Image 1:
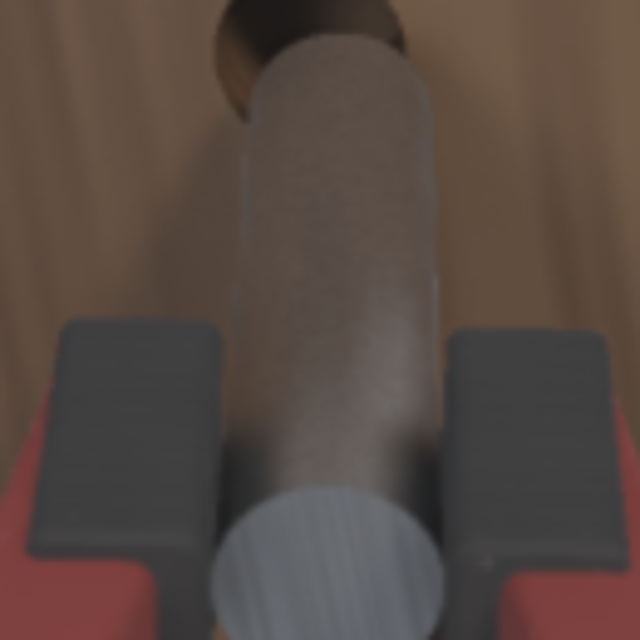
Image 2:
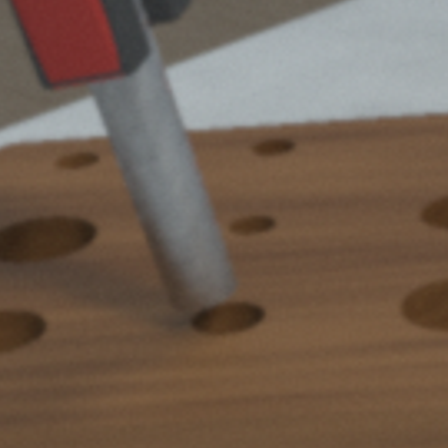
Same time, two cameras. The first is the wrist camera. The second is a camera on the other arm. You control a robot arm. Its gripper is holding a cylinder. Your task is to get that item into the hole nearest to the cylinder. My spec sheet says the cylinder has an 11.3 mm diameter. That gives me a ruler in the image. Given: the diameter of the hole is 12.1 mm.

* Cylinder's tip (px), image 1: [340, 117]
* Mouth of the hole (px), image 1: [310, 55]
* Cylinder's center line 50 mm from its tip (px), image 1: [328, 556]
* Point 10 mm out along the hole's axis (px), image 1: [296, 98]
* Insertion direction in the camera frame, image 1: [0.06, -0.30, 0.95]
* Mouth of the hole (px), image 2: [227, 318]
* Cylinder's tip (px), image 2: [204, 293]
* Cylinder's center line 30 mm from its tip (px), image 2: [140, 115]
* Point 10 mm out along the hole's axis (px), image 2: [219, 259]
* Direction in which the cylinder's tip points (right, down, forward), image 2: [0.25, 0.79, 0.56]
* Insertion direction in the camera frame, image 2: [0.08, 0.83, 0.55]
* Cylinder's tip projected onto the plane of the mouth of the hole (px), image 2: [208, 324]
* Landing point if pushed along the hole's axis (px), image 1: [346, 94]
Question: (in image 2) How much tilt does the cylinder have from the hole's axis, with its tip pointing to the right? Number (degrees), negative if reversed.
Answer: 10.1
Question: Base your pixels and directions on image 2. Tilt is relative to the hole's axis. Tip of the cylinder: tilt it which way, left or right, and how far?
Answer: 10.1° to the left
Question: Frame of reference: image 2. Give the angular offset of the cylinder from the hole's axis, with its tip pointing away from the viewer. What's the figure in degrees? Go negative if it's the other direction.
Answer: 0.3
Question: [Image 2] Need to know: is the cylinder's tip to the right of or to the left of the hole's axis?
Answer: Left
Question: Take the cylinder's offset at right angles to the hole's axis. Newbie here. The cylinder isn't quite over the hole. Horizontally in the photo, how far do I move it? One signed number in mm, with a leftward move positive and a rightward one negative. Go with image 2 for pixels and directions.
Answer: -3.1 mm
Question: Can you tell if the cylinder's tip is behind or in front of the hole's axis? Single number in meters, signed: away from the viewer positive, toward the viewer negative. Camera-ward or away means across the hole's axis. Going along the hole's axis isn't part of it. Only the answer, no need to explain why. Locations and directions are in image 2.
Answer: -0.0013
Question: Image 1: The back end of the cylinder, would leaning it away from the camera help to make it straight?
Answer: No
